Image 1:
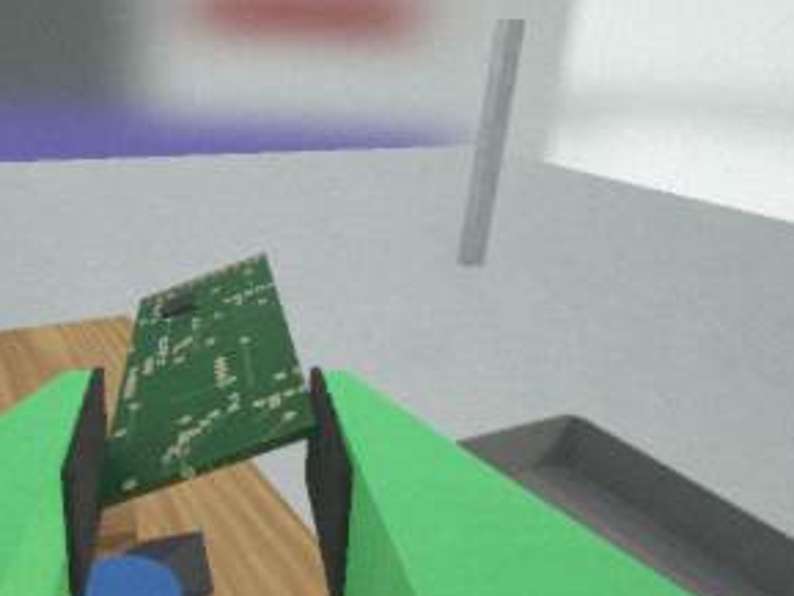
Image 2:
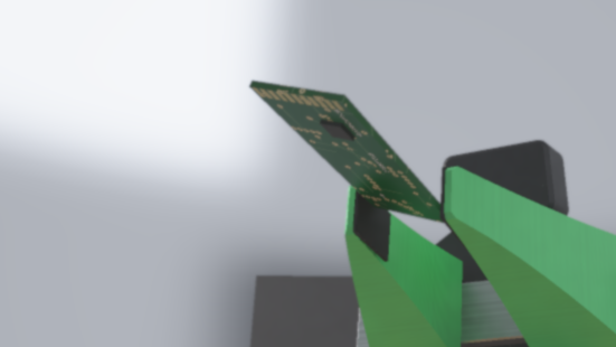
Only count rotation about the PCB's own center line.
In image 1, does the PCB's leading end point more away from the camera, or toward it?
Away
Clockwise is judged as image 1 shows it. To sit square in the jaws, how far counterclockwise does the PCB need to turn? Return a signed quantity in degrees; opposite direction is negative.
-21
